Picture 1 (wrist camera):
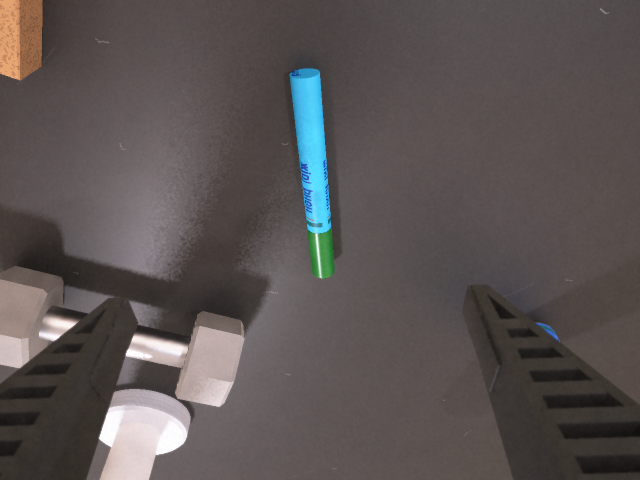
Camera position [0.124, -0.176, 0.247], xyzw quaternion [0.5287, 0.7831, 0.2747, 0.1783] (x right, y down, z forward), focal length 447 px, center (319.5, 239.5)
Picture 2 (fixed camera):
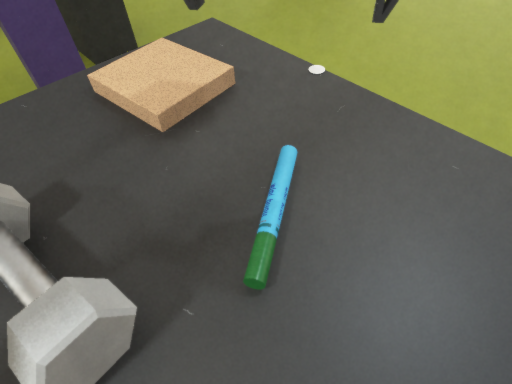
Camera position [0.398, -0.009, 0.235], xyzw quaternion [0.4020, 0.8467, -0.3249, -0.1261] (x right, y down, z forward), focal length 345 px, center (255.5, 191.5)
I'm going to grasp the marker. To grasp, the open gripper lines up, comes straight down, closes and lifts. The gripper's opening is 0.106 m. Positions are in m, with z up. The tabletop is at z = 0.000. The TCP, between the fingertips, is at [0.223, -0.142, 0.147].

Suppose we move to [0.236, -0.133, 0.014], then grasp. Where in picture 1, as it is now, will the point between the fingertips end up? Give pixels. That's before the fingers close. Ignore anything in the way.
[310, 154]

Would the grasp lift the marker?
No.

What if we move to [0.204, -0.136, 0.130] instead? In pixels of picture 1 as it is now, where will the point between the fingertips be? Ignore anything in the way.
[335, 232]

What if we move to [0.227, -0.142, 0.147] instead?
[293, 312]

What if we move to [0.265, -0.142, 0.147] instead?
[258, 377]

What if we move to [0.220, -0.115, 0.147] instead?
[375, 318]

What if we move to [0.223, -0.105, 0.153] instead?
[402, 345]

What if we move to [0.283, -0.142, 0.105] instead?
[256, 320]

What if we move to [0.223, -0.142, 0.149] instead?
[297, 307]

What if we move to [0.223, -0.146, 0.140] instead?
[285, 285]
